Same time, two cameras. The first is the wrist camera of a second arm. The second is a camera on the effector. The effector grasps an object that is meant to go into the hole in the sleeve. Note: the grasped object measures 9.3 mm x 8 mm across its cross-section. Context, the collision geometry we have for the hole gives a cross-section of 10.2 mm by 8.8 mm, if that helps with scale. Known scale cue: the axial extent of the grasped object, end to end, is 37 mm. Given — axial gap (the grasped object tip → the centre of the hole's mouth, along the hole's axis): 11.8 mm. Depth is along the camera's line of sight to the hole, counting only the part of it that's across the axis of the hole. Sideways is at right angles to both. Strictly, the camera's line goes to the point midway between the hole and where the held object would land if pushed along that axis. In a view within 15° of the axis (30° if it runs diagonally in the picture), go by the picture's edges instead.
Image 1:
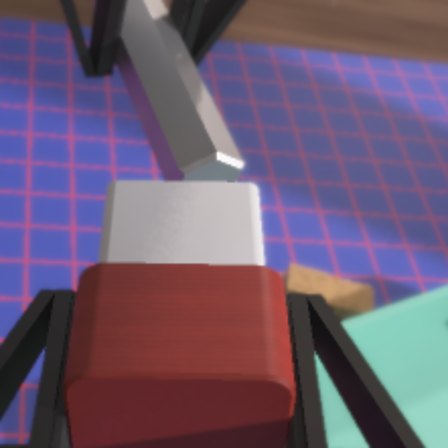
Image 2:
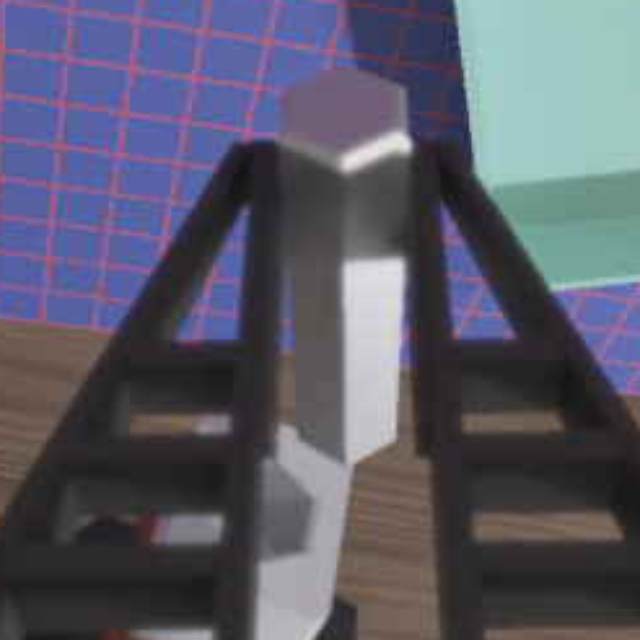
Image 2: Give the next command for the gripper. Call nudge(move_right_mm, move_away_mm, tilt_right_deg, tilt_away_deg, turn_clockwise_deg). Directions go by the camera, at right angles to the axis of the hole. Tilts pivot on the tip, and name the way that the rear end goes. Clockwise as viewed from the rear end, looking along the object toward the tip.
nudge(-2.3, -3.1, 16, 14, 10)
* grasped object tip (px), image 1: (209, 183)
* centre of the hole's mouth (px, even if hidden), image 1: (181, 241)
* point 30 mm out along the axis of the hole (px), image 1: (184, 78)
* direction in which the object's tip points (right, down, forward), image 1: [0.31, 0.71, -0.63]
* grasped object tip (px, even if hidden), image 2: (346, 417)
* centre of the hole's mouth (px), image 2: (264, 503)
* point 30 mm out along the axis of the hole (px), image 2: (387, 288)
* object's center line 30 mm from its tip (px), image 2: (344, 183)
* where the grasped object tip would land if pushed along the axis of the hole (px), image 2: (301, 491)
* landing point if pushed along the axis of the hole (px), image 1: (210, 257)

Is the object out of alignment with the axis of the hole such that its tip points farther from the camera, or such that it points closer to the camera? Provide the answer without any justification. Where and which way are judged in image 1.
farther

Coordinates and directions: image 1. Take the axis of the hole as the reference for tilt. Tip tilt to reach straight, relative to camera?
9° toward the camera.
